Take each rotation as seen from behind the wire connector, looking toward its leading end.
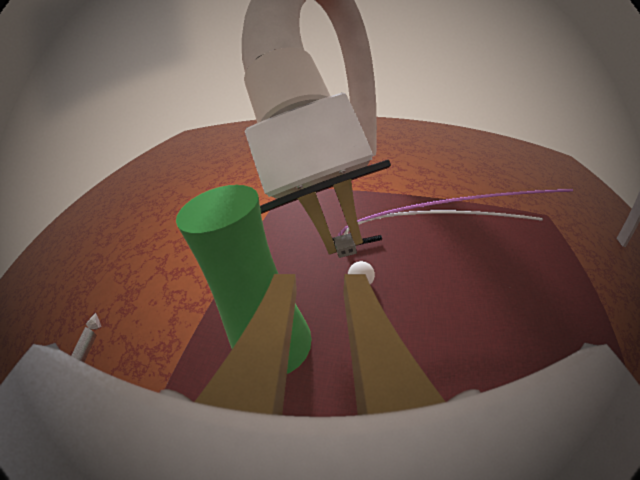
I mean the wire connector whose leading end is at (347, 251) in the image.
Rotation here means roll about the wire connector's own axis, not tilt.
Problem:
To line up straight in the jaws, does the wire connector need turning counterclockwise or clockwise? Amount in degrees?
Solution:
clockwise, 6°
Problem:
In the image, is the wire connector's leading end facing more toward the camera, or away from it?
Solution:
toward
